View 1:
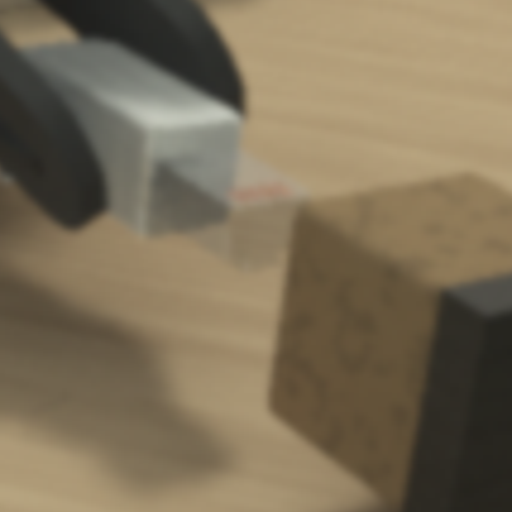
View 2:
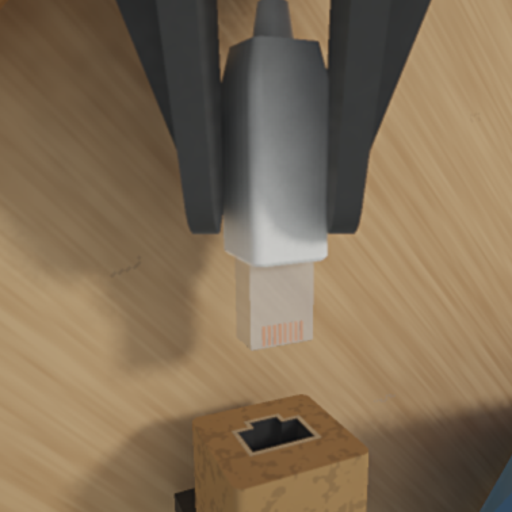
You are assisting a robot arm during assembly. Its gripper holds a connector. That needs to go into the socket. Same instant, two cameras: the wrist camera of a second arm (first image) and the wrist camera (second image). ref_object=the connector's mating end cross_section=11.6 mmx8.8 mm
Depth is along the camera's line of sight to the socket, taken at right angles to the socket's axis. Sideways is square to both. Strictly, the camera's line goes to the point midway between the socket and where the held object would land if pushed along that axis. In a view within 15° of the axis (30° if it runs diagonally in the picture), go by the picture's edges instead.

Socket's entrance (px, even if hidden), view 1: (374, 293)
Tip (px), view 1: (268, 226)
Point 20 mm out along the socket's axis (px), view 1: (262, 221)
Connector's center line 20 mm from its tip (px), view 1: (169, 163)
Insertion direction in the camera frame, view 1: [0.54, 0.41, -0.74]
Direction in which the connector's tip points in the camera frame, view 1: [0.54, 0.41, -0.74]
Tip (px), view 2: (274, 339)
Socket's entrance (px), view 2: (276, 434)
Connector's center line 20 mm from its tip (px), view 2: (273, 226)
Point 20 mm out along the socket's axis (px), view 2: (275, 330)
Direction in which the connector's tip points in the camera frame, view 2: [0.01, 0.97, 0.23]
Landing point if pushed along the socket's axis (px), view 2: (275, 434)
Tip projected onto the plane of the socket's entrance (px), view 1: (372, 293)

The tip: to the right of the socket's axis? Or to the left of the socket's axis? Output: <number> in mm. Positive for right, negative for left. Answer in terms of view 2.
-0.2

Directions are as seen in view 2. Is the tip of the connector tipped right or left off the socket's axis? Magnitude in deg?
0°

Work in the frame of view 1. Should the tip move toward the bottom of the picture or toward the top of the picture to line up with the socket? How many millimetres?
Up, 0.1 mm

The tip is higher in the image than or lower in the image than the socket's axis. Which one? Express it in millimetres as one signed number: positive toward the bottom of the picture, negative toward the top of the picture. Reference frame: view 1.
0.1
